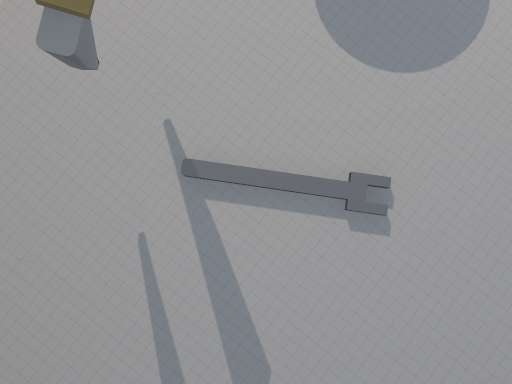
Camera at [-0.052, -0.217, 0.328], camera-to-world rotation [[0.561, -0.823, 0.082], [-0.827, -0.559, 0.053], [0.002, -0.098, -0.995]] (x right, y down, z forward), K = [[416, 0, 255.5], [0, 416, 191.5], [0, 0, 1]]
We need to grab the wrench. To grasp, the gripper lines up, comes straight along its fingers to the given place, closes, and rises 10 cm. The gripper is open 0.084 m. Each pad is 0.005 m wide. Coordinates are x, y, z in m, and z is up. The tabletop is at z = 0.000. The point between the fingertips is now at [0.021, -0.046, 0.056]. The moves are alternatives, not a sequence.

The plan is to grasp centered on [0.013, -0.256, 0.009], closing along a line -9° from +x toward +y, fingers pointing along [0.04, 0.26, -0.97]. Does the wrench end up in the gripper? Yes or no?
No

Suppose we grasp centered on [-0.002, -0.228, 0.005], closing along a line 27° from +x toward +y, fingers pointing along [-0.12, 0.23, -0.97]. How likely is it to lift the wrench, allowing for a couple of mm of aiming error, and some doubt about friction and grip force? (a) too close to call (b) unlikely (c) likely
c

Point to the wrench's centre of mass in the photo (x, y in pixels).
[294, 183]

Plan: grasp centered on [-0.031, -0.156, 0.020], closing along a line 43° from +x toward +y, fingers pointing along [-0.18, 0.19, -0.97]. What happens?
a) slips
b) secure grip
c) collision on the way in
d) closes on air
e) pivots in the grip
d

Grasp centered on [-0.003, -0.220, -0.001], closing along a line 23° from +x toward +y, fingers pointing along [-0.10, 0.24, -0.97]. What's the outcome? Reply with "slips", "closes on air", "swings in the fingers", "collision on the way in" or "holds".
collision on the way in

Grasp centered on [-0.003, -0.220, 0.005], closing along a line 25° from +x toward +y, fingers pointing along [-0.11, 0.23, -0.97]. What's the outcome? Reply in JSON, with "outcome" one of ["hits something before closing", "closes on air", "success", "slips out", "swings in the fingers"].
{"outcome": "success"}
